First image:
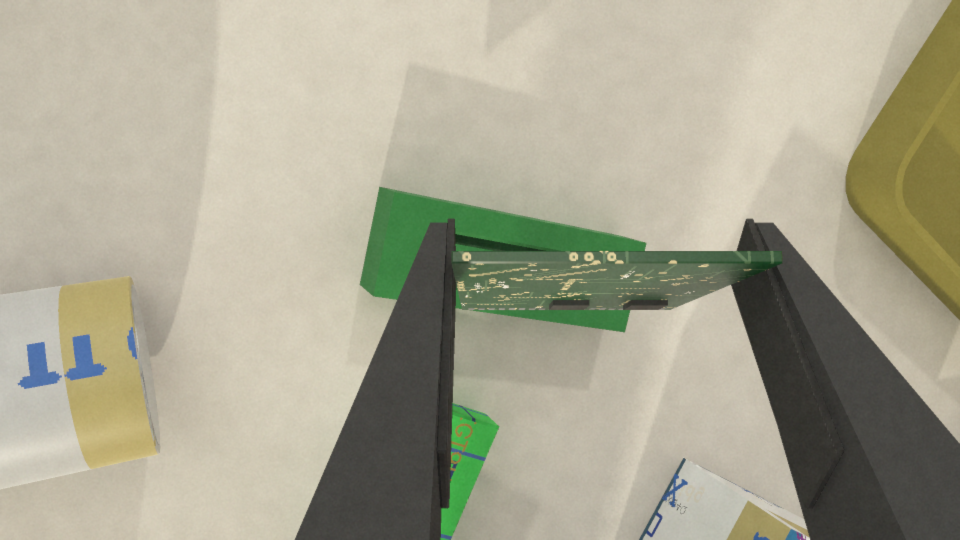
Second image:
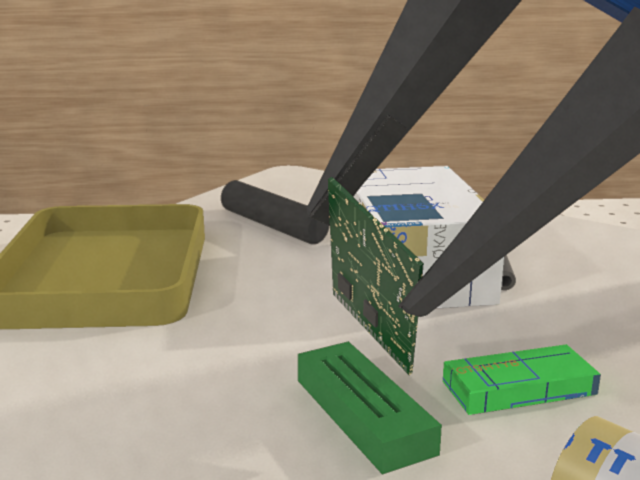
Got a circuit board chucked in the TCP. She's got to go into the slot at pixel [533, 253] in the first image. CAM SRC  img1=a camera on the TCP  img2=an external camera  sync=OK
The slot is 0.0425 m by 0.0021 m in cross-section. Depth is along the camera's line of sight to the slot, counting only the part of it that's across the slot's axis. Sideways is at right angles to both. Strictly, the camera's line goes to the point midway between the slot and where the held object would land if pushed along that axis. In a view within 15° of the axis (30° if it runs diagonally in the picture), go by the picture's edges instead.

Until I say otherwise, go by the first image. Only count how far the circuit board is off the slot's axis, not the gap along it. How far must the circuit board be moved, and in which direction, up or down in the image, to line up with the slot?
7.6 mm up
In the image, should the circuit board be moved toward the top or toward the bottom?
Top
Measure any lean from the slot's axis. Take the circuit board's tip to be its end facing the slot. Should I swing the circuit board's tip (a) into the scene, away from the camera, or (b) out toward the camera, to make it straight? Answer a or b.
b
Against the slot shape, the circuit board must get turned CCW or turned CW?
CW
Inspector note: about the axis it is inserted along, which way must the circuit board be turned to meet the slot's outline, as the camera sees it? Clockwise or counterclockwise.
clockwise
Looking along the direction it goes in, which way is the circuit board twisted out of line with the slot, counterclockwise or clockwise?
It's twisted 9° counterclockwise out of line.
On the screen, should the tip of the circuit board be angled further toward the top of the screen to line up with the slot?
Yes
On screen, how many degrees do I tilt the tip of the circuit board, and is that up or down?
9°, up
